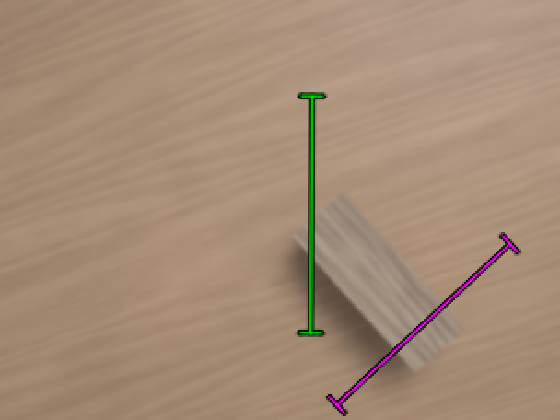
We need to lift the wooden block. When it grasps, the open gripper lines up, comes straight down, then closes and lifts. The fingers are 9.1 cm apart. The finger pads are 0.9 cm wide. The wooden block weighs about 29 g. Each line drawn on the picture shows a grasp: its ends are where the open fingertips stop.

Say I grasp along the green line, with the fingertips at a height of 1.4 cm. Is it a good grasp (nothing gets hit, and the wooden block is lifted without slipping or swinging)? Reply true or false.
false
